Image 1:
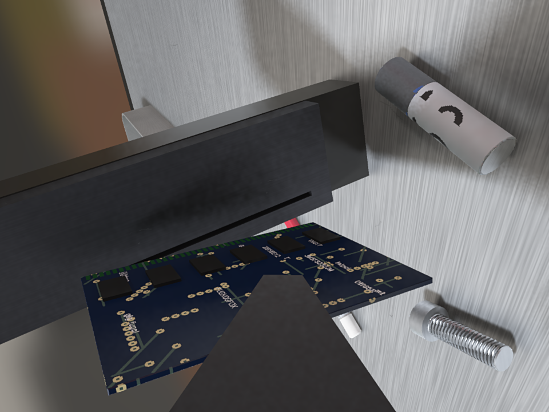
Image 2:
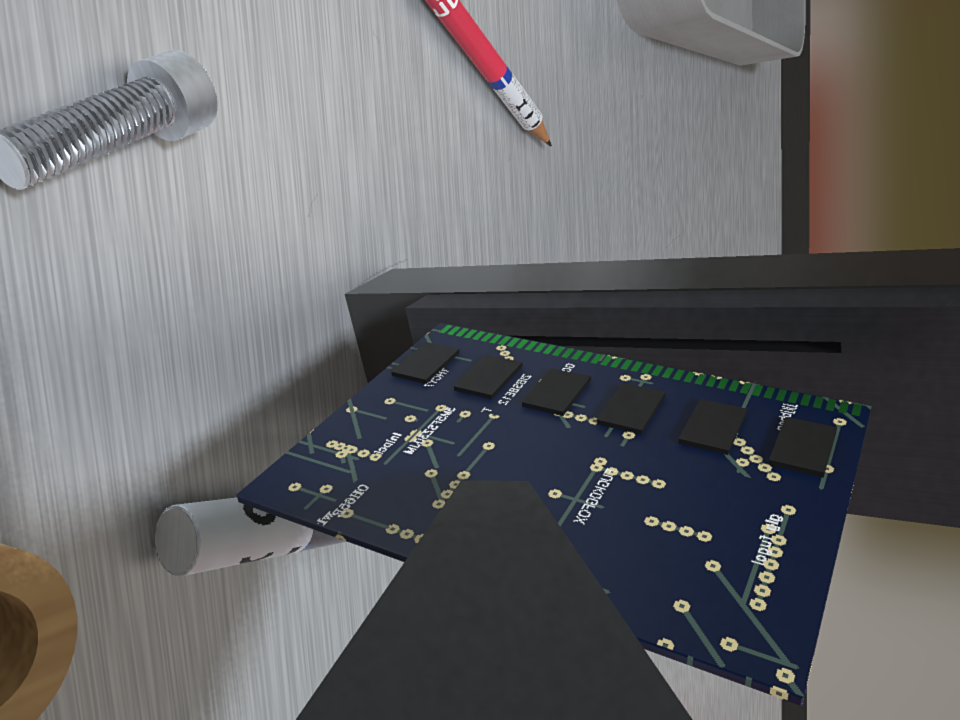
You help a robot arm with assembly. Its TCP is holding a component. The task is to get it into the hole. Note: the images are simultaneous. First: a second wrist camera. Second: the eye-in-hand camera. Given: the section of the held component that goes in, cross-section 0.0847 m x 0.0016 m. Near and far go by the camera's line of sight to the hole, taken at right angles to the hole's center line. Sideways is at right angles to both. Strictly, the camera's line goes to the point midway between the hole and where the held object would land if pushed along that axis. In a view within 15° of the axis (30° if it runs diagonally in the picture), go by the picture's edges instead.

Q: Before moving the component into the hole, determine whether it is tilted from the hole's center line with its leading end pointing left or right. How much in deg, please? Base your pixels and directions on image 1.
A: 1° right
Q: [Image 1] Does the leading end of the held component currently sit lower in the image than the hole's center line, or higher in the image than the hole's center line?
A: Lower
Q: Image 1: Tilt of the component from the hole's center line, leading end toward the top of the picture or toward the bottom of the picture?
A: Down
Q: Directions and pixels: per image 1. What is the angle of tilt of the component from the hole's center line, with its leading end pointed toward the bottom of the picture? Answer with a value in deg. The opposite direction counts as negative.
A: 5
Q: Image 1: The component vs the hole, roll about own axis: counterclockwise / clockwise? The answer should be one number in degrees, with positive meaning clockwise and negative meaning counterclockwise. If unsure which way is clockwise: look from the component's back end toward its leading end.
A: 10
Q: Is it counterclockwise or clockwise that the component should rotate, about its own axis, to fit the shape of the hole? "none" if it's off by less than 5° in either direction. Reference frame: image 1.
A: Counterclockwise
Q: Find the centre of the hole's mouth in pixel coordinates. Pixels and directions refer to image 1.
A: (216, 232)
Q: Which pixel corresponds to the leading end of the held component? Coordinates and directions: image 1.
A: (209, 248)
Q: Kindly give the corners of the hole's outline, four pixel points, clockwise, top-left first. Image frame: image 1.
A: (105, 274), (308, 191), (308, 196), (108, 280)
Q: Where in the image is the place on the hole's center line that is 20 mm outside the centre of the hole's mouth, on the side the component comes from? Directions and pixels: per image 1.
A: (238, 252)
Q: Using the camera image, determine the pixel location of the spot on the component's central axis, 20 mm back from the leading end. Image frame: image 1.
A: (230, 267)
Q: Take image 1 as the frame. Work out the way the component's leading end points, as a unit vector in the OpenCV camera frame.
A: [-0.45, -0.21, 0.87]
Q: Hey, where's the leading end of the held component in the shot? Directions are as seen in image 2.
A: (628, 362)
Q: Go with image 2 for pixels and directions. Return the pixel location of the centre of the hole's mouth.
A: (615, 342)
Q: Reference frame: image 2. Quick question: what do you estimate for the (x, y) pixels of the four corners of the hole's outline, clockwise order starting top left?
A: (449, 334), (832, 341), (832, 352), (451, 343)
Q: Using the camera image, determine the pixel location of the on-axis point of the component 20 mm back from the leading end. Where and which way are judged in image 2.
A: (588, 417)
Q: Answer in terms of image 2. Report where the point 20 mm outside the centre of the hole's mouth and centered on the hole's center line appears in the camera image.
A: (575, 383)
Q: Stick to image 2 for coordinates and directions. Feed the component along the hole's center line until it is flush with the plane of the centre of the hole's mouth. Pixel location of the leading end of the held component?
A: (646, 343)
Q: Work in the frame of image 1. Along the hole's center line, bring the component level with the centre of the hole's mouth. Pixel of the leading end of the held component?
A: (200, 238)
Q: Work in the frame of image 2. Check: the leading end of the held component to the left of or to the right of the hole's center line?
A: Right
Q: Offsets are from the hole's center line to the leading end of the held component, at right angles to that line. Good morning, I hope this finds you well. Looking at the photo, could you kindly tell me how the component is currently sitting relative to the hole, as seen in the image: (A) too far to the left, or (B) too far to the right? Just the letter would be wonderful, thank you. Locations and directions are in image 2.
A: B
